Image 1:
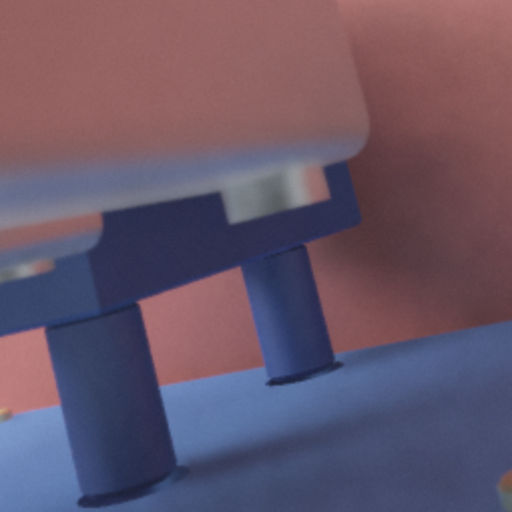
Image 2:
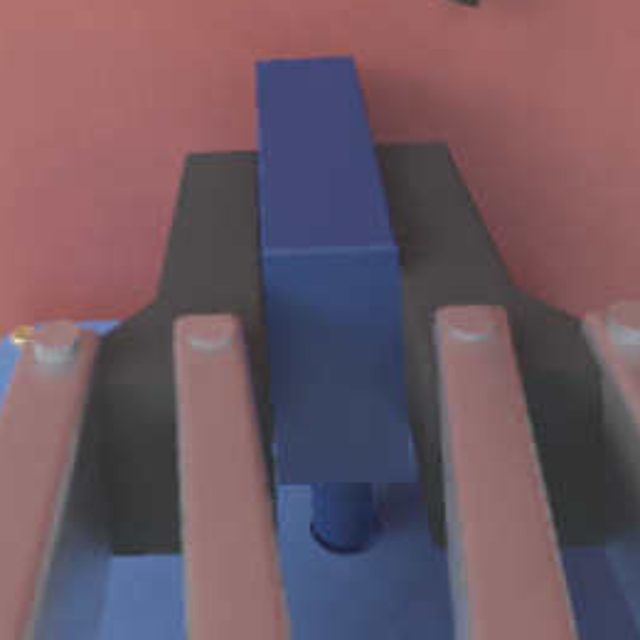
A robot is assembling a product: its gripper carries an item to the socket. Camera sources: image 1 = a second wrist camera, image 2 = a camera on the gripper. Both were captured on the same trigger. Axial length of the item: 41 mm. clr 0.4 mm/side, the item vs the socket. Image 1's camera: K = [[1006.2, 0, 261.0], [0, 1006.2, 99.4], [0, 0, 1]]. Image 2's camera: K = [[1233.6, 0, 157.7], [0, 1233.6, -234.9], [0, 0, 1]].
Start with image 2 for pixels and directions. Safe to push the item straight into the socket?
Yes. It's lined up and straight, so slide it straight in.
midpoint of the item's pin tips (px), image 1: [231, 419]
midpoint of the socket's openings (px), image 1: [233, 420]
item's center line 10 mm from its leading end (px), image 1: [204, 306]
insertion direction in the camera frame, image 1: [0.25, 0.96, -0.11]
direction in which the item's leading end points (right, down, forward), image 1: [0.25, 0.96, -0.11]
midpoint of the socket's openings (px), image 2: [334, 430]
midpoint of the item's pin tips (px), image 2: [333, 429]
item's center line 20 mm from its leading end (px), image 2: [324, 291]
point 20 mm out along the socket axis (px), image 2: [326, 291]
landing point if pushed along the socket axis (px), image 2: [333, 430]
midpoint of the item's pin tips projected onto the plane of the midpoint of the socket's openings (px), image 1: [231, 420]
